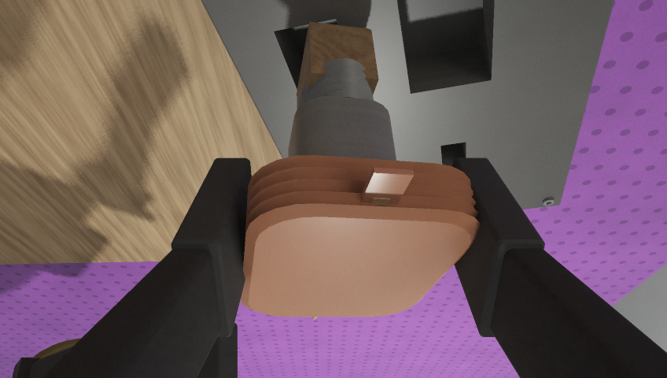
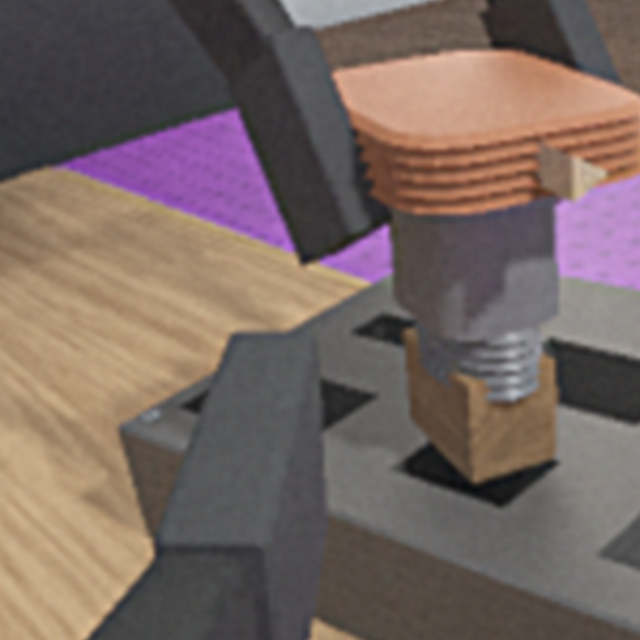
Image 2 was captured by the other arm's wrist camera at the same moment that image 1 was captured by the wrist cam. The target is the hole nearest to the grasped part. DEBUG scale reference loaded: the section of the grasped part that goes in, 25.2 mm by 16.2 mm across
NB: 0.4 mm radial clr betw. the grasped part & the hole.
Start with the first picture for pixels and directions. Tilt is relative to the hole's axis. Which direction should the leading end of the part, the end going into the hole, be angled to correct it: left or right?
right
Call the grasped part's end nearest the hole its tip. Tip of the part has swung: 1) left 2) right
1
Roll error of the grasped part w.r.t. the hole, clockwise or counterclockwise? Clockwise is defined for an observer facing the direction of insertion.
Clockwise
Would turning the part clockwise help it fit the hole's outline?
No.
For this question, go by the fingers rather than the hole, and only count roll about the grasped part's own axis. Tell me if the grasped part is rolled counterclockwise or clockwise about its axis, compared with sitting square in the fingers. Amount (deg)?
10.7° clockwise
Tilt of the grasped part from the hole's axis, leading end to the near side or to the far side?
Near side
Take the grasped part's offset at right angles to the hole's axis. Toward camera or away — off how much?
2.9 mm toward the camera.
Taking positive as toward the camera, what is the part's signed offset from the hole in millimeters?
+2.9 mm
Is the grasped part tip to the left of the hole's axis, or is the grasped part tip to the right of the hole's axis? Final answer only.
Right
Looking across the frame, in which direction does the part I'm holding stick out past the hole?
To the right.
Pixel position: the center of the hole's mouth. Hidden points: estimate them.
(317, 62)
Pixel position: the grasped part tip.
(331, 60)
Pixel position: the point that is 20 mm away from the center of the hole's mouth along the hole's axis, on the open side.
(315, 114)
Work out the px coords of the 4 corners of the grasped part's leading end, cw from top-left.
(310, 21), (368, 28), (349, 93), (298, 88)
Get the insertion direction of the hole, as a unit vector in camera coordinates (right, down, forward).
[0.00, -0.82, 0.57]
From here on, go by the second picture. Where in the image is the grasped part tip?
(481, 440)
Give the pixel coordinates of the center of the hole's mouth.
(474, 465)
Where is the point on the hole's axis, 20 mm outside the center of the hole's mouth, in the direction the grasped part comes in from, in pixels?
(461, 364)
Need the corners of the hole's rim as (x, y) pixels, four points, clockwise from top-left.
(388, 469), (448, 427), (562, 461), (503, 509)
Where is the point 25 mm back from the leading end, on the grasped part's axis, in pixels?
(475, 312)
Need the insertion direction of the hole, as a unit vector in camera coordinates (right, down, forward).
[0.12, 0.87, 0.47]
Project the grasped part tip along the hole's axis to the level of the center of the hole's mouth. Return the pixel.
(482, 451)
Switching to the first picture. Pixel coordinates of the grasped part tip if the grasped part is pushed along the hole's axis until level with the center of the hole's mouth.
(331, 54)
